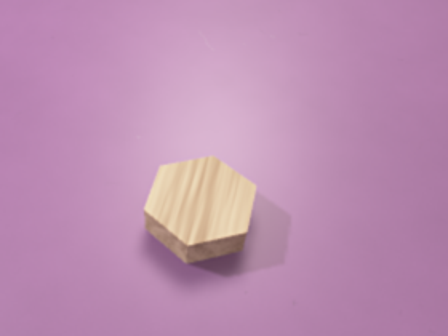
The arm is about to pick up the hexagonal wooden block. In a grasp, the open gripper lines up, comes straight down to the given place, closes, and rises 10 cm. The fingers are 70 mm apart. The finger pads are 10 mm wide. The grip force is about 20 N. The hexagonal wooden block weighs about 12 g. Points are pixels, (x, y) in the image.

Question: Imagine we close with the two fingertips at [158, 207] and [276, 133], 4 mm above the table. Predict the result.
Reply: A finger hits the hexagonal wooden block on the way in.
